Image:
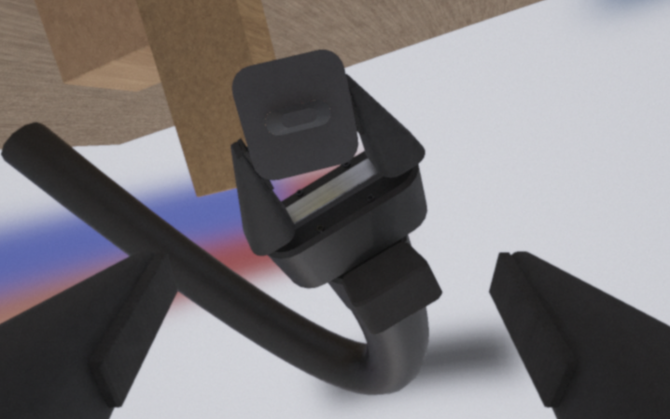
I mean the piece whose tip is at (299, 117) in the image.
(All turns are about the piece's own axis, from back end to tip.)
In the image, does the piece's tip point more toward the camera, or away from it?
toward
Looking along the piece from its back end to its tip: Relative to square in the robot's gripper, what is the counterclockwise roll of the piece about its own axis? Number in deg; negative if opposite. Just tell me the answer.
17
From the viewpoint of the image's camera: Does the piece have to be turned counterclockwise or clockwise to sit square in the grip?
counterclockwise
